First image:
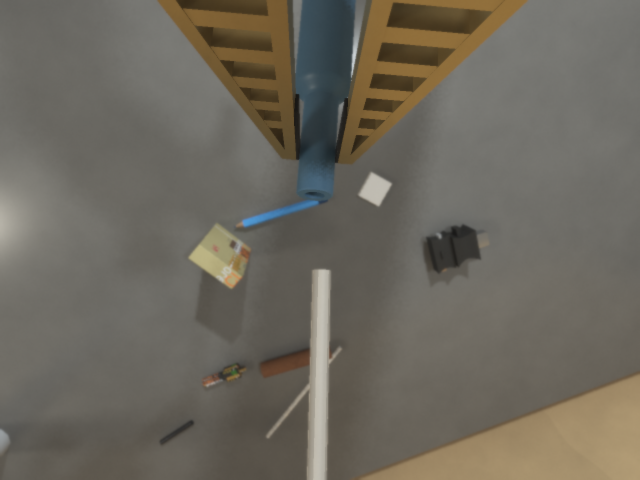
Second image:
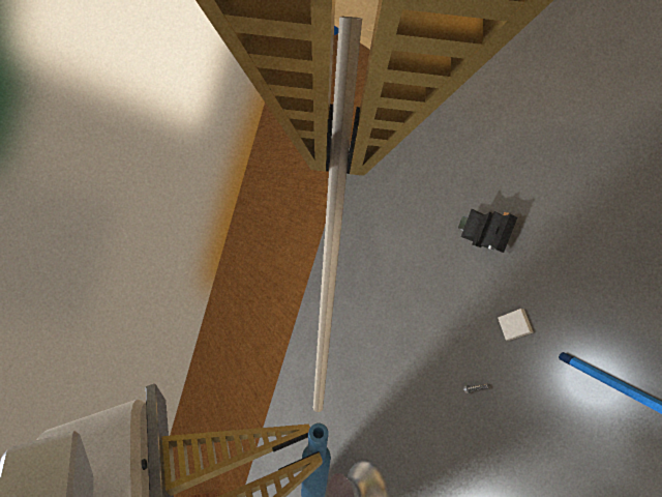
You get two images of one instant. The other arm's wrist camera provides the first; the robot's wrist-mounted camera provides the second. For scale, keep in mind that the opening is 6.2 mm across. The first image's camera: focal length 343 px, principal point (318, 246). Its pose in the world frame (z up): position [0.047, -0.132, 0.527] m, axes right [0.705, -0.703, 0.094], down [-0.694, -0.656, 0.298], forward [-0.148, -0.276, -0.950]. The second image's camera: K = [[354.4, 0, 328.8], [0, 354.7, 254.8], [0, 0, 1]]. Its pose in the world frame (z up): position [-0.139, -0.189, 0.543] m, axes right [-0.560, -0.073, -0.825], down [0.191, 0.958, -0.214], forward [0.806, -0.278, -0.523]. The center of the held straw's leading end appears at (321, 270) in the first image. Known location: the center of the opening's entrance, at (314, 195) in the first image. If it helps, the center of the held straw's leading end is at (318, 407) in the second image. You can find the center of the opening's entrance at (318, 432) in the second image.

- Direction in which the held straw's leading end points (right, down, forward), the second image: [-0.06, 0.79, 0.61]
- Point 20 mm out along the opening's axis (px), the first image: (309, 260)
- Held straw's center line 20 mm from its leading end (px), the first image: (319, 341)
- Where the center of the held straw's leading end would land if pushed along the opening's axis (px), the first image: (326, 196)

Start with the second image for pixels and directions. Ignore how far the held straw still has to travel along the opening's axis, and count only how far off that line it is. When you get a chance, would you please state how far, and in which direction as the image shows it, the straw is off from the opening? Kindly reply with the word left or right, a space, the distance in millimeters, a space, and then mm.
left 1 mm

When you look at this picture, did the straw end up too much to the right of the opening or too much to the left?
left

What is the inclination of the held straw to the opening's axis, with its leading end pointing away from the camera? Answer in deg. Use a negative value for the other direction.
-3

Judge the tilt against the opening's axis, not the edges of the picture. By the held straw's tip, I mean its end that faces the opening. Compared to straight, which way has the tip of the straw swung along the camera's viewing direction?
Toward the camera

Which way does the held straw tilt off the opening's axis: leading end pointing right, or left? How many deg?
0°
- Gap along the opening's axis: 22 mm
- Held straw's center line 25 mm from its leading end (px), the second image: (320, 380)

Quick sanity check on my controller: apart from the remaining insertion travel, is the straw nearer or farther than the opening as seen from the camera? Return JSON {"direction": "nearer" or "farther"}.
{"direction": "farther"}
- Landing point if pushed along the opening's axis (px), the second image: (316, 426)

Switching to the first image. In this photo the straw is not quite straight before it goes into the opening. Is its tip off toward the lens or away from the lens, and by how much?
Toward the lens, 2°

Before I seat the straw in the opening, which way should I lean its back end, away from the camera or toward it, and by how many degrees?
Toward the camera, by 2 degrees.
